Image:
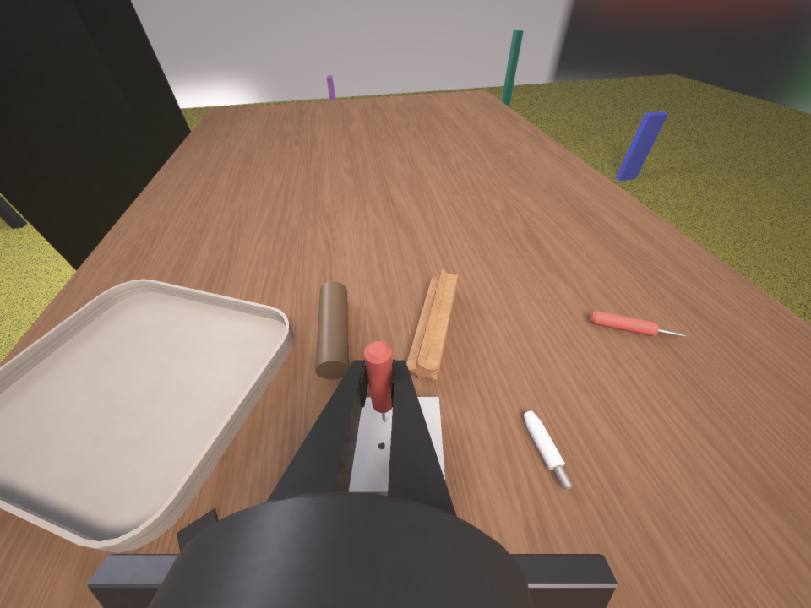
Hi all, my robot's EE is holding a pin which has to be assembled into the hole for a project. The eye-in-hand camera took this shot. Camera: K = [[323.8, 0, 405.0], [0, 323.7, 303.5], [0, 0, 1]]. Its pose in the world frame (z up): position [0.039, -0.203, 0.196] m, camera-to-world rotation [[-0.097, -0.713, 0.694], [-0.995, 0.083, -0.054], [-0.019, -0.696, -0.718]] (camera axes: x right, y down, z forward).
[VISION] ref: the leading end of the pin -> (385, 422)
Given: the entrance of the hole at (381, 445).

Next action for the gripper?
Shift the pin 3.9 mm left and 5.4 mm toward the camera. Then guide it straight in.
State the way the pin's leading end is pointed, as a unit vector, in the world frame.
[0.01, 0.02, -1.00]
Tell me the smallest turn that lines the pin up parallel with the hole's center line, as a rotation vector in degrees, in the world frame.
[-1, 1, 0]
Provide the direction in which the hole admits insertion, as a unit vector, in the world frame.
[0.00, 0.00, -1.00]
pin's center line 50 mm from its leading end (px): (379, 370)
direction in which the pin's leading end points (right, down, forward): [0.00, 0.69, 0.72]
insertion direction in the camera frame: [0.02, 0.70, 0.72]
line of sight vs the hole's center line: 21°
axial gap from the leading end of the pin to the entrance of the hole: 15.9 mm
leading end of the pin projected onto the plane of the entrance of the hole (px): (386, 434)
